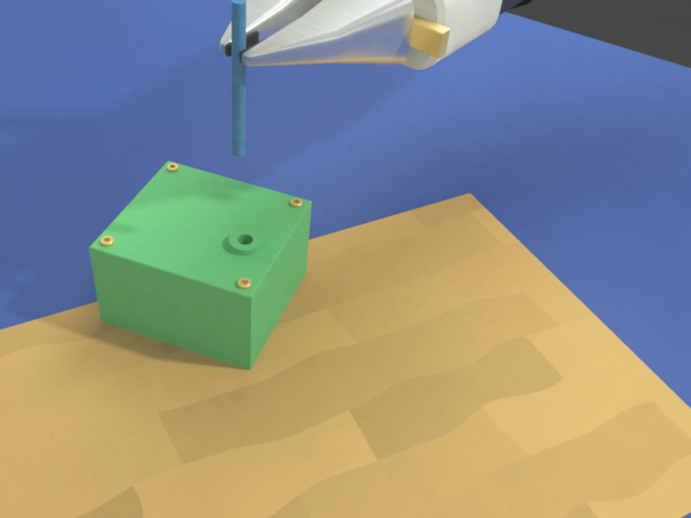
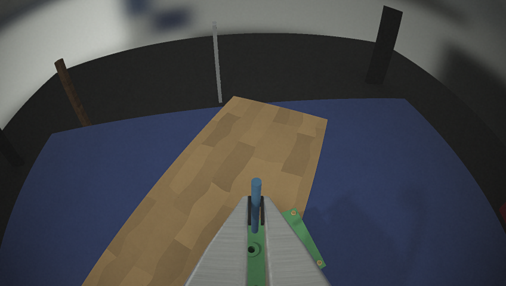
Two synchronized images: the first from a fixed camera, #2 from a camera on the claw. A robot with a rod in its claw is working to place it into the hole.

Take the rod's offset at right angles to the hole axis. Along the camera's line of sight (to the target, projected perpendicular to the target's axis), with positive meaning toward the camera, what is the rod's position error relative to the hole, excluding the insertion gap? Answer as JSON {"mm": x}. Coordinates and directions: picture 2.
{"mm": -2}
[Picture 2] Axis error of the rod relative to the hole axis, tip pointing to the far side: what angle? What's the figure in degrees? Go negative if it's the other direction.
0
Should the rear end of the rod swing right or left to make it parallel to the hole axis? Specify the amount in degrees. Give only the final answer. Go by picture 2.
0°
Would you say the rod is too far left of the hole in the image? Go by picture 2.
No
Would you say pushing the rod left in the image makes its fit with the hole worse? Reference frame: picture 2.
No
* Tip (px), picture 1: (238, 152)
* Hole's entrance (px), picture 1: (245, 239)
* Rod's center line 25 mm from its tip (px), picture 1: (238, 97)
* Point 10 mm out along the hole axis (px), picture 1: (245, 221)
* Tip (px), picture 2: (254, 230)
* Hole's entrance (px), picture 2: (251, 249)
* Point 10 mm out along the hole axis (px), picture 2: (251, 246)
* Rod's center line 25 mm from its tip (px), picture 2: (255, 215)
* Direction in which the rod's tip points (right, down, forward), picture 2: [-0.01, 0.72, 0.70]
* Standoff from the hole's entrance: 45 mm
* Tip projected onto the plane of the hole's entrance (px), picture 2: (253, 247)
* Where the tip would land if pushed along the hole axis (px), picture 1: (238, 238)
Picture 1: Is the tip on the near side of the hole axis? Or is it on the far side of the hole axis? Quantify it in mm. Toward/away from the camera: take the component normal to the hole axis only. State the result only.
0 mm
